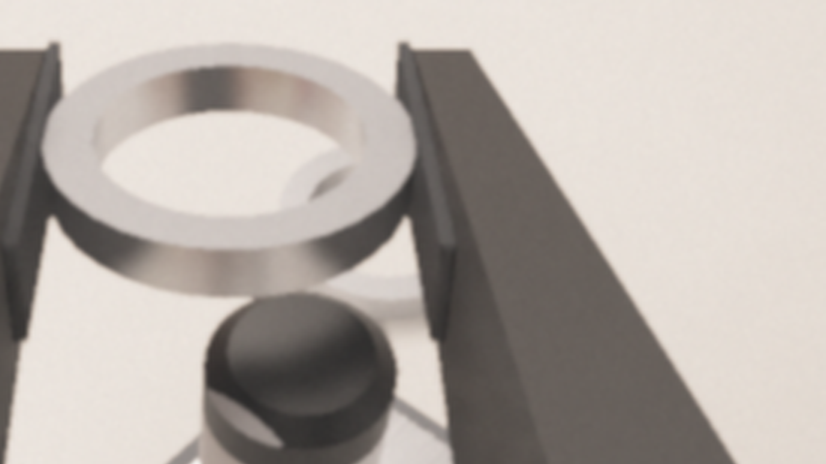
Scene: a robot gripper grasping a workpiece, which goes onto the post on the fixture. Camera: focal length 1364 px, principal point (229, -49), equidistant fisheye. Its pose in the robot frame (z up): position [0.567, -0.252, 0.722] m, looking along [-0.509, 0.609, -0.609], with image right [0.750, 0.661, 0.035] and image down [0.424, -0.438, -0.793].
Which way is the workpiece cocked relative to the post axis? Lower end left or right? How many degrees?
right, 3°

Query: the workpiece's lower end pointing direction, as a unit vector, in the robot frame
[0.16, -0.13, -0.98]

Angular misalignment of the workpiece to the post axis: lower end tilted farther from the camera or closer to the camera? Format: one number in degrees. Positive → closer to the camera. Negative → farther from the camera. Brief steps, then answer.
If it were straight, the workpiece would be seen about 43° from end-on
It's seen about 55° from end-on
Its rear end leans 55 - 43 = 12° farther from the camera, so its lower end points closer to the camera
Answer: +12

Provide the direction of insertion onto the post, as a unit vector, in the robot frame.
[0.00, 0.00, -1.00]

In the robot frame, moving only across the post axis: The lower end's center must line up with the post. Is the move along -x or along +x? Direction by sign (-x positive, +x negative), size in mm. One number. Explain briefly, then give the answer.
Move right ≈ 7.2 mm, along [0.80, 0.60, 0.00]
Move farther from the camera ≈ -13.8 mm, along [-0.60, 0.80, 0.00]
x: 7.2 × 0.8 + -13.8 × -0.6 = 14.0 mm
Answer: -14.0

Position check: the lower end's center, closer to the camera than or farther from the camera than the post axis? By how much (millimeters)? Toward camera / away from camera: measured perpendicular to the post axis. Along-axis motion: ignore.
farther, 13.8 mm

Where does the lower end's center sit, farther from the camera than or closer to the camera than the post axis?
farther

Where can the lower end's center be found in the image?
(229, 184)

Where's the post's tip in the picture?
(302, 353)

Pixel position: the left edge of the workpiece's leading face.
(50, 175)

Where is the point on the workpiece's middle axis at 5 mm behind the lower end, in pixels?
(229, 134)

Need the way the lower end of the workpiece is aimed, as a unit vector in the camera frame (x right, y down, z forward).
[0.00, 0.90, 0.43]

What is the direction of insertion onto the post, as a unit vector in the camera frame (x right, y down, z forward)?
[-0.03, 0.79, 0.61]

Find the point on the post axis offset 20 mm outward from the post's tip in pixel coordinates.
(324, 185)

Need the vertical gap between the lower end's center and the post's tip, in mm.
4.5 mm

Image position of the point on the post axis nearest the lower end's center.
(307, 319)
